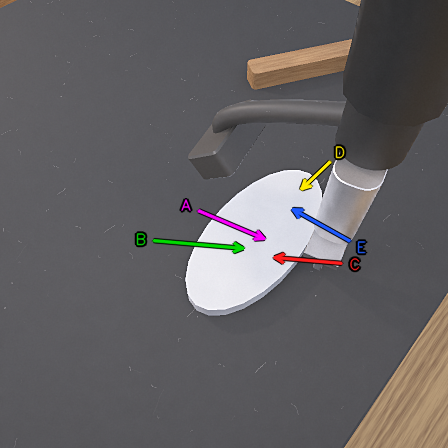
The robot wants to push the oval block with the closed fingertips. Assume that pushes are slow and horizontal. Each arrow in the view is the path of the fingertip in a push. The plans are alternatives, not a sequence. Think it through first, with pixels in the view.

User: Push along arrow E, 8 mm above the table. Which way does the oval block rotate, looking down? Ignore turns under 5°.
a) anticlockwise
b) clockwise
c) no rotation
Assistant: Center of mass: (257, 236)
Path: (349, 240) to (293, 209)
Looking along the push, its line passes 45 mm right of the center of mass.
Pushing on the right turns it counterclockwise.
Answer: a

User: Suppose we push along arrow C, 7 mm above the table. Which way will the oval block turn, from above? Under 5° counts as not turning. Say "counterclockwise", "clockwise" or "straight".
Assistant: Center of mass: (257, 236)
Path: (341, 263) to (275, 257)
Looking along the push, its line passes 21 mm left of the center of mass.
Pushing on the left turns it clockwise.
Answer: clockwise
